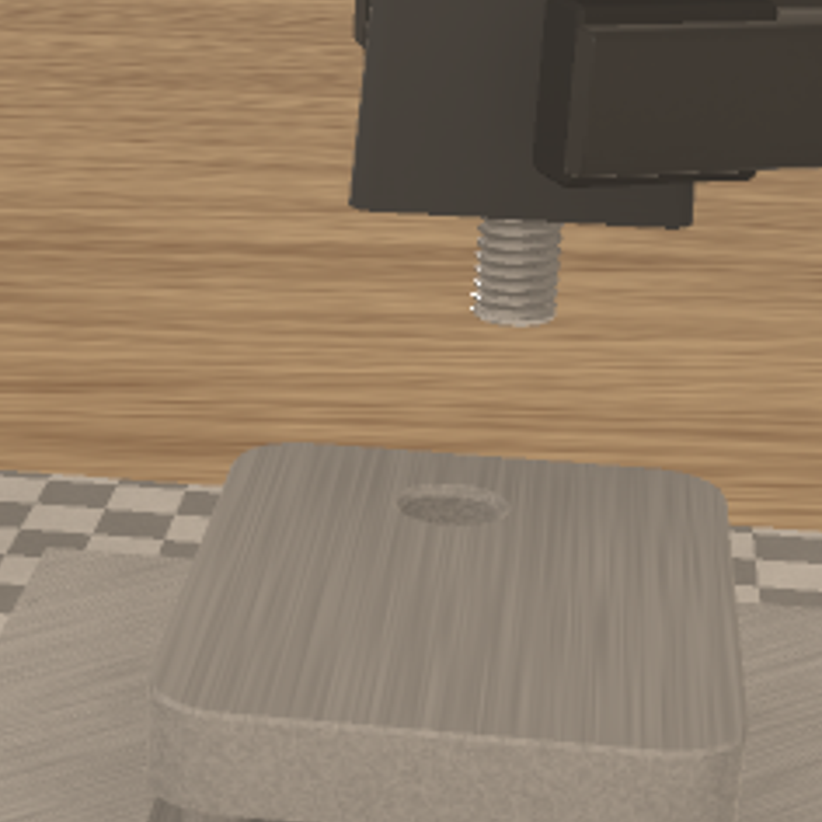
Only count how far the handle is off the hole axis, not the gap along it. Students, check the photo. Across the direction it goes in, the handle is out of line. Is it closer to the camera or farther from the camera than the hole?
Farther
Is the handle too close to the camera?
No.
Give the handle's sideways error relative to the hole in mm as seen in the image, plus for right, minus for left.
+4.2 mm
